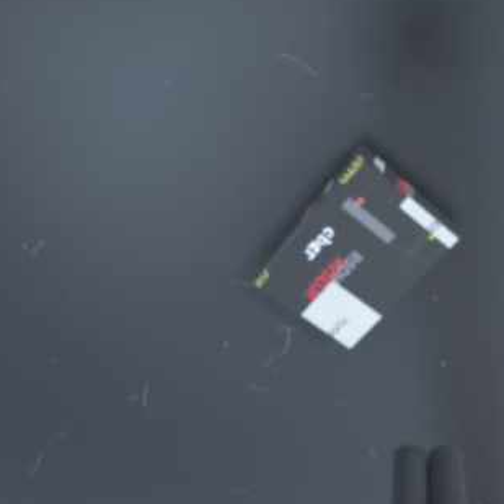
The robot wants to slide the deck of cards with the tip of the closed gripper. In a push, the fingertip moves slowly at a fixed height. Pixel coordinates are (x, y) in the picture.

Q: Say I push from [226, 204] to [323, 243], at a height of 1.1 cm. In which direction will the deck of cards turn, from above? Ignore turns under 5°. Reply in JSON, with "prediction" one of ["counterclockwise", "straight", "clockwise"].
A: {"prediction": "straight"}
